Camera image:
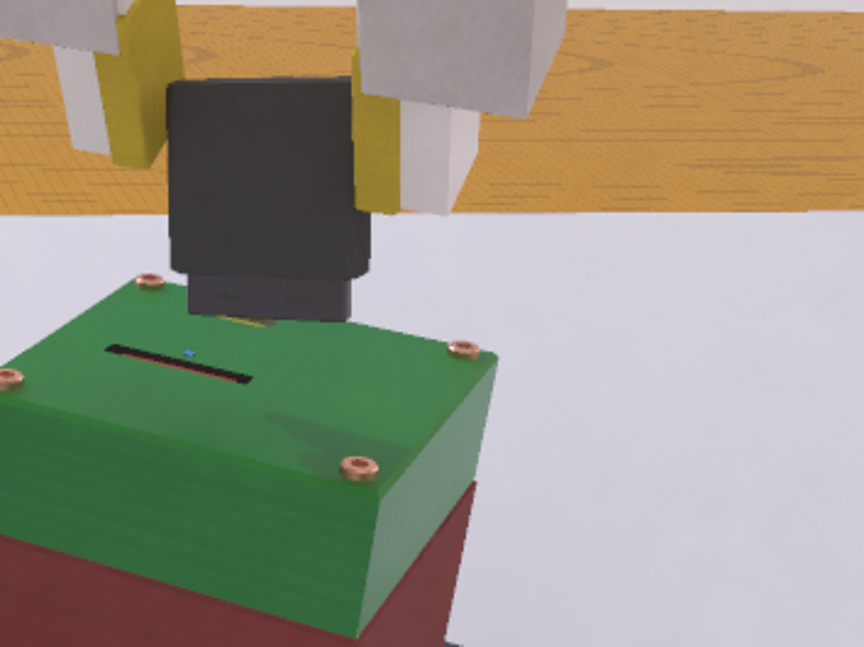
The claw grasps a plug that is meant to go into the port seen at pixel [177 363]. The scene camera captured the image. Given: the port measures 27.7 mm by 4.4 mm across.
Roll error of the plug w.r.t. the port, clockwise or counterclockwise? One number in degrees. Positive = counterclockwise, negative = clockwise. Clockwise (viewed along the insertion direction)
1
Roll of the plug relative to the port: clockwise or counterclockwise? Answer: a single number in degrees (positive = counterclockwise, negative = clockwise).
1
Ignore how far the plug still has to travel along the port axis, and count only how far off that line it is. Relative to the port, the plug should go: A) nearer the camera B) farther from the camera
B
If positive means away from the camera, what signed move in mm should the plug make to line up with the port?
+12.6 mm
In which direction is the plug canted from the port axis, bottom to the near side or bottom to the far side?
Near side
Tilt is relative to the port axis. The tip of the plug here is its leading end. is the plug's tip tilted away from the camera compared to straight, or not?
no
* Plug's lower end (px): (267, 316)
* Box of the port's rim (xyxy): [102, 343, 255, 385]
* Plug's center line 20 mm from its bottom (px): (267, 194)
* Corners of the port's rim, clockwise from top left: (102, 350), (112, 343), (255, 376), (246, 385)
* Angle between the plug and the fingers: 34°
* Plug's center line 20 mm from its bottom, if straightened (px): (283, 198)
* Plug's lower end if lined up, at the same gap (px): (186, 283)
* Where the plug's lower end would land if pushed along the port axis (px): (256, 399)
